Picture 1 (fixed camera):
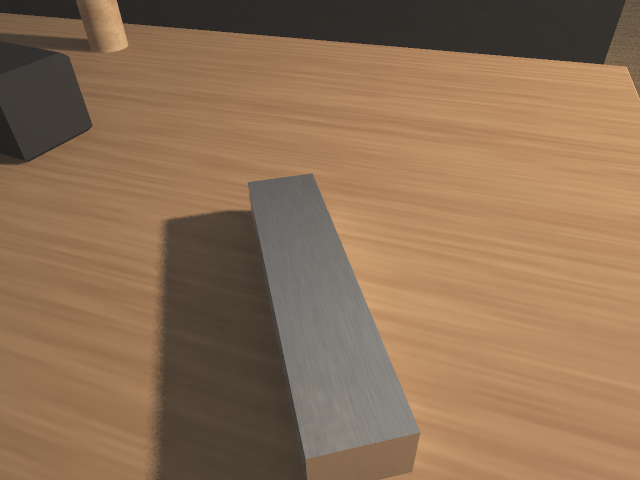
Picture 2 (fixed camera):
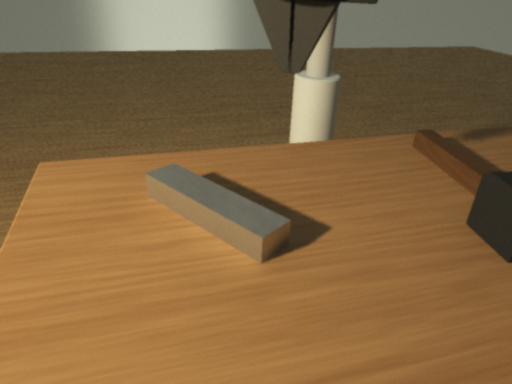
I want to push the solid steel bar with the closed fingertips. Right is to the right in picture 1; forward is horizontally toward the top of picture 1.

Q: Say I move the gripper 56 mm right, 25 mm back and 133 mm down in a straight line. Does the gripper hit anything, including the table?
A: Yes
